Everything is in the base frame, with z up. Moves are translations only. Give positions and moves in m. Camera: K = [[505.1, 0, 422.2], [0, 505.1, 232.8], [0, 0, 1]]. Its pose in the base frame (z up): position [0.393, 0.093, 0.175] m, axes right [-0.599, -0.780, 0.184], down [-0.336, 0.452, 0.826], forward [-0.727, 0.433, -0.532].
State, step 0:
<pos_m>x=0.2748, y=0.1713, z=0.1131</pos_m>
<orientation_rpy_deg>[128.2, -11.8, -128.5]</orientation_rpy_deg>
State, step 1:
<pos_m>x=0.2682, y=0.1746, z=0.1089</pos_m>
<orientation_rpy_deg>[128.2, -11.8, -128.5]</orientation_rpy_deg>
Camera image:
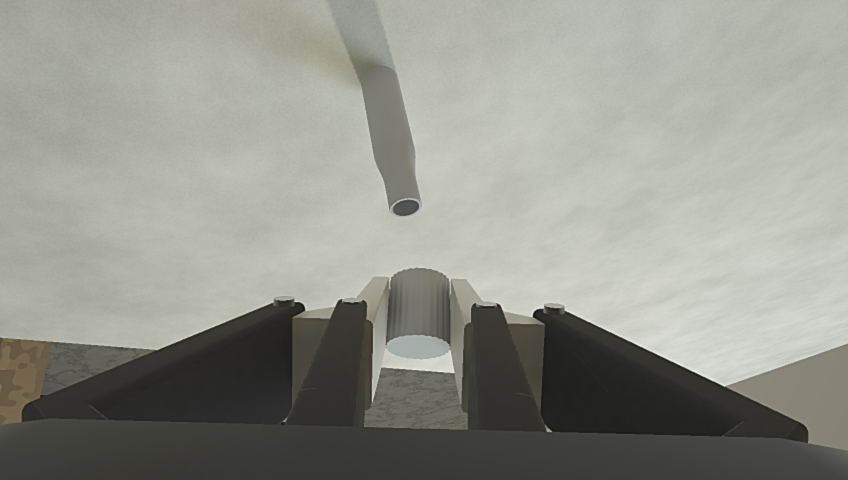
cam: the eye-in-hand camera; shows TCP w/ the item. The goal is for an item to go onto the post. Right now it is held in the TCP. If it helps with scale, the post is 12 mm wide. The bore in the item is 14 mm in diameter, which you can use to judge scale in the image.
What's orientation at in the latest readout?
[128.2, -11.8, -128.5]

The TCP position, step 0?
x=0.2748, y=0.1713, z=0.1131

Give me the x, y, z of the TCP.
x=0.2682, y=0.1746, z=0.1089

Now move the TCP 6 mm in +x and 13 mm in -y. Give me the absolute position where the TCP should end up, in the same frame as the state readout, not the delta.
x=0.2742, y=0.1616, z=0.1089

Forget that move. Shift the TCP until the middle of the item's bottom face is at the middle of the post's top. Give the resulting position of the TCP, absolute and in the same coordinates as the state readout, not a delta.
x=0.2672, y=0.1747, z=0.0777
